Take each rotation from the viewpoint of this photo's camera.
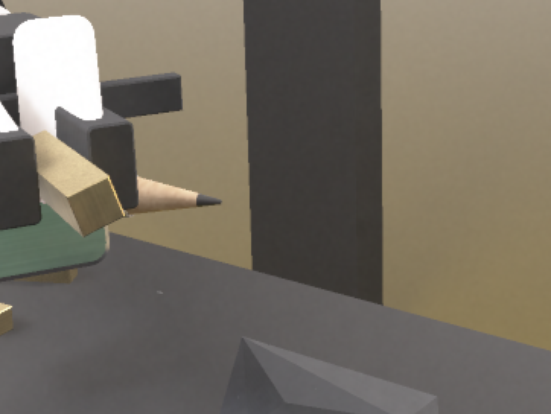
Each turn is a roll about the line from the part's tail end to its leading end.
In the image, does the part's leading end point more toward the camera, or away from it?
toward

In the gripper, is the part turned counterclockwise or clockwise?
counterclockwise

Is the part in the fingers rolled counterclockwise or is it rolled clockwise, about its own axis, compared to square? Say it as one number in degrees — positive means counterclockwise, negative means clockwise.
18
